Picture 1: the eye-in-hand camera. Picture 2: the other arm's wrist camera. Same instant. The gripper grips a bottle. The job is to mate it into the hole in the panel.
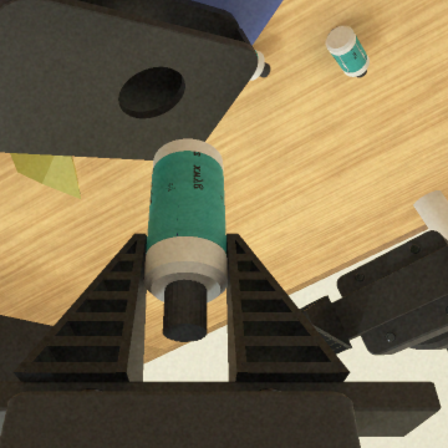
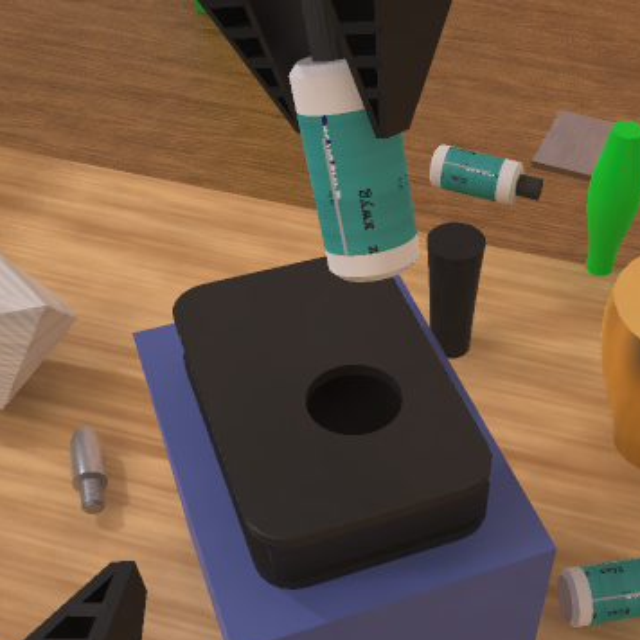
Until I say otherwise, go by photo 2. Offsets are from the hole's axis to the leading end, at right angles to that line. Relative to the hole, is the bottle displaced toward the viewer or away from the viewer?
Away from the viewer
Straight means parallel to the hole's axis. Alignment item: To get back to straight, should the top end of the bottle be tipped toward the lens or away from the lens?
The top end should be tipped 20° toward the lens.
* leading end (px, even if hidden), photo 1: (188, 159)
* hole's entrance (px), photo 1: (152, 94)
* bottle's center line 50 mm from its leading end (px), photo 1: (185, 298)
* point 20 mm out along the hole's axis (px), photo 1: (169, 133)
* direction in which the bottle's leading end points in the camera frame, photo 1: [0.00, -0.79, 0.61]
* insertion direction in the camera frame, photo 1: [-0.34, -0.82, 0.45]
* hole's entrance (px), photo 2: (354, 398)
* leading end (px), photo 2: (375, 267)
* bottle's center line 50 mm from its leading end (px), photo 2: (335, 43)
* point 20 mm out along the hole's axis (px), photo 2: (351, 344)
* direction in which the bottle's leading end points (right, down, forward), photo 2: [0.14, 0.82, 0.55]
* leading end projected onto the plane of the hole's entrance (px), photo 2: (377, 381)
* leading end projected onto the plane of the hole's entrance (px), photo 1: (152, 75)
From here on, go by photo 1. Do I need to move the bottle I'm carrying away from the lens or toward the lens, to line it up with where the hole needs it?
I need to move it away from the lens.
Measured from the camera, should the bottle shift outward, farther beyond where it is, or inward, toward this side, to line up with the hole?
Outward
